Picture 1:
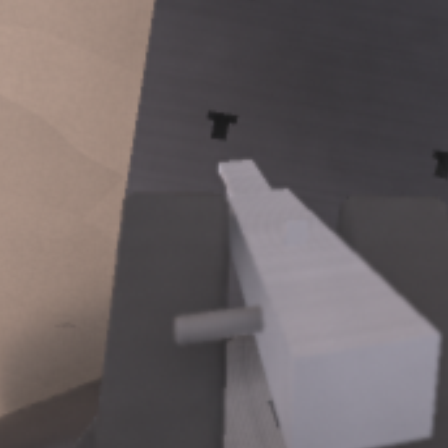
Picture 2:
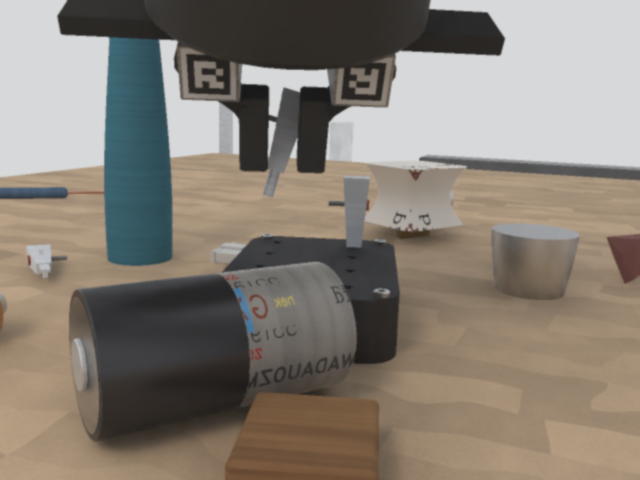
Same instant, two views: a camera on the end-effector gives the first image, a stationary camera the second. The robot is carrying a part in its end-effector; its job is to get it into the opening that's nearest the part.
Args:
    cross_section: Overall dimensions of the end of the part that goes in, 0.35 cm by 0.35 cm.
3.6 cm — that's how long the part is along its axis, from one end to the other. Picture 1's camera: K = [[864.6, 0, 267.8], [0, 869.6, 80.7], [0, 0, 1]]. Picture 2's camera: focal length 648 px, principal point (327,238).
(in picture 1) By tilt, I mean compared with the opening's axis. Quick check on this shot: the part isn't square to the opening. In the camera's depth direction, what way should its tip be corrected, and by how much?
Toward the camera, 5°

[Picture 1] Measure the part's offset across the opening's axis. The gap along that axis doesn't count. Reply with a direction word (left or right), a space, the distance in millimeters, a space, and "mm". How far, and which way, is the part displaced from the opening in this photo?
right 2.0 mm

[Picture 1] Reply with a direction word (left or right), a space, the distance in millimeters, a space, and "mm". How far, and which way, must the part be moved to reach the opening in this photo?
left 2.0 mm

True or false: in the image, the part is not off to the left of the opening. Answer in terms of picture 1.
True

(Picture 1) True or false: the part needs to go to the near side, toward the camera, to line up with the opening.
False

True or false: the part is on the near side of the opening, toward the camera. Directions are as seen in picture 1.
True

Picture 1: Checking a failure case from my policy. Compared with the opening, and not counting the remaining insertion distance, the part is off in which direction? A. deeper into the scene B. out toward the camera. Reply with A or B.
B

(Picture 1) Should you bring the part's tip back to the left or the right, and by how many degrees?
The right, 15°

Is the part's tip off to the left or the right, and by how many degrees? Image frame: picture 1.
The left, 15°

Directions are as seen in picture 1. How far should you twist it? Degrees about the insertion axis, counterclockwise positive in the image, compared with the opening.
-10

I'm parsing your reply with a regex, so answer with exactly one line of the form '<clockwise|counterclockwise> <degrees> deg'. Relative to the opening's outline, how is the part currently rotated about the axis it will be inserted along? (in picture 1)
counterclockwise 10 deg

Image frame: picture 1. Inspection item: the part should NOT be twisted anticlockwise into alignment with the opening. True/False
True
